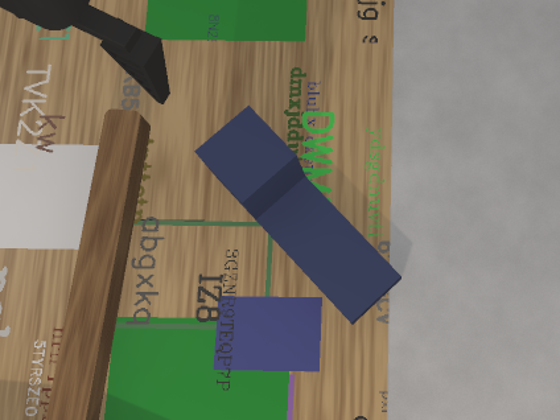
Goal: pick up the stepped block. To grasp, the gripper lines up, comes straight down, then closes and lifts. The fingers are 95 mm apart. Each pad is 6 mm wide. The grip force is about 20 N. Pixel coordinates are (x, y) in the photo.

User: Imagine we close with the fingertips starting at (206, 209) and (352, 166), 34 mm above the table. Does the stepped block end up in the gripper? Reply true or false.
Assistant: false
